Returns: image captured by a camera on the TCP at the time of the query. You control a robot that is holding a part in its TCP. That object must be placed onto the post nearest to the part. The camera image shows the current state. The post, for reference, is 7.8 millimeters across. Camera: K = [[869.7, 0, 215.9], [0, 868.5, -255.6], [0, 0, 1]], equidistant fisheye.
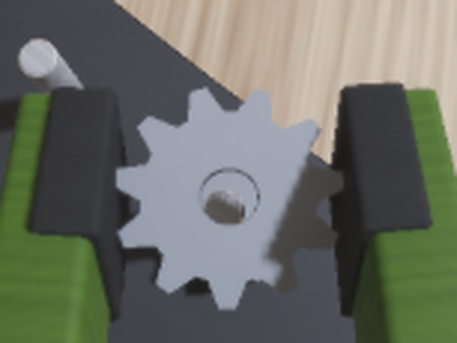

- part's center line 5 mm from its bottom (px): [229, 197]

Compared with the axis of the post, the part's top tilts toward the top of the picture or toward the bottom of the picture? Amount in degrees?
down, 4°
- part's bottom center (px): [229, 198]
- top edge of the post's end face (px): [223, 192]
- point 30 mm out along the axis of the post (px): [222, 197]

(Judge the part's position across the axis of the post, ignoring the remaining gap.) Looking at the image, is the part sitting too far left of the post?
No

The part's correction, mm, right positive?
-1 mm
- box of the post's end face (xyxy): [205, 192, 242, 228]
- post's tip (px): [223, 210]

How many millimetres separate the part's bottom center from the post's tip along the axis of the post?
Unclear from nearly end-on: about 19 to 37 mm. A side view would help.
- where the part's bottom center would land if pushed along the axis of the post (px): [229, 212]
